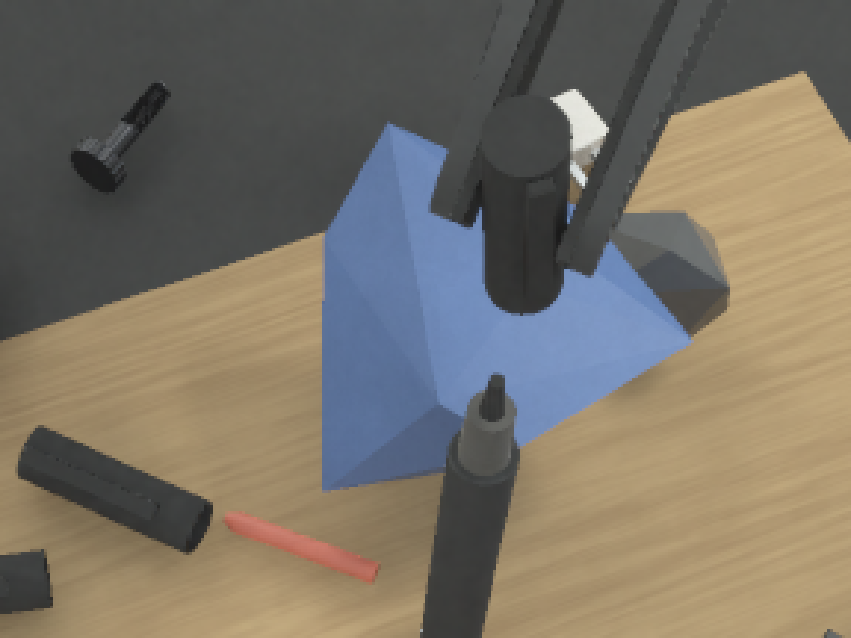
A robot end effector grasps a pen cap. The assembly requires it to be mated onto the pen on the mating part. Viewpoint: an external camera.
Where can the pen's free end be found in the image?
(497, 380)
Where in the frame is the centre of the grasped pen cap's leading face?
(523, 279)
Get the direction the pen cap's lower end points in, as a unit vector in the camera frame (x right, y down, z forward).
[0.11, 0.25, 0.96]
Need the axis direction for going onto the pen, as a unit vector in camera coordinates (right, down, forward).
[0.00, 0.39, 0.92]
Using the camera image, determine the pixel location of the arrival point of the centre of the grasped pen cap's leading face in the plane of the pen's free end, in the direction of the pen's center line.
(509, 356)
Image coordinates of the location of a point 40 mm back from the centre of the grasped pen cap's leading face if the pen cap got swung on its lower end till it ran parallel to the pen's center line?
(554, 119)
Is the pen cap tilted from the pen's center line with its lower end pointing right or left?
right
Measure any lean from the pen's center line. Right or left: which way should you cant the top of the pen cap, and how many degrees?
Right, 5 degrees
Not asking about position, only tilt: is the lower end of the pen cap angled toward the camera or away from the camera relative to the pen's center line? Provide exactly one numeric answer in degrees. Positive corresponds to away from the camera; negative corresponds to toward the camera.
10
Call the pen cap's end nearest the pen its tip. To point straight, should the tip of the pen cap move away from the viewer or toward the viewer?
toward
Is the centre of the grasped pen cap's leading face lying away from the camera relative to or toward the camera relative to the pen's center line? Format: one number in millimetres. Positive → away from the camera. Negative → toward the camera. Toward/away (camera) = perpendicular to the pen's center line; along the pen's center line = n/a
5
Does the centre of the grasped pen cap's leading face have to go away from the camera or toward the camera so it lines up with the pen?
toward
